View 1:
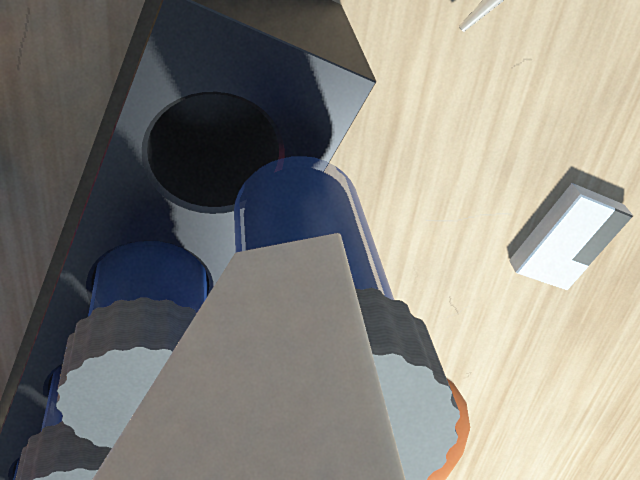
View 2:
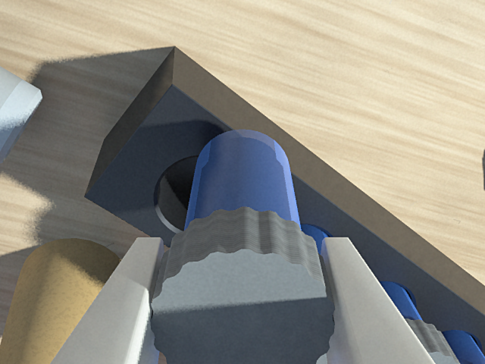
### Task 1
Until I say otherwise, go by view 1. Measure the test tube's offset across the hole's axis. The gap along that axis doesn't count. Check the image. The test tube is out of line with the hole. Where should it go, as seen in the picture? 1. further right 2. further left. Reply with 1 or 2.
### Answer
2
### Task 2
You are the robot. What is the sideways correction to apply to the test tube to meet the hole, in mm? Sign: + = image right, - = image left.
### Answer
-17 mm
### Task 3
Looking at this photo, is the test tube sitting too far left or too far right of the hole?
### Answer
It's sitting too far right.
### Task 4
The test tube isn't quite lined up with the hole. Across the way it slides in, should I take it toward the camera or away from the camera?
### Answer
toward
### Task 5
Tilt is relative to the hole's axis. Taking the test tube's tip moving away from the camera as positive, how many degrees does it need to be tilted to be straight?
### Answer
-6°
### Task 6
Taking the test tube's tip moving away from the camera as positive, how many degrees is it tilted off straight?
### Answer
6°
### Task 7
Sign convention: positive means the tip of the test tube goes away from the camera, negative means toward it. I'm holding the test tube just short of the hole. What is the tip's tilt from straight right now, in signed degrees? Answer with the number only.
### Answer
6
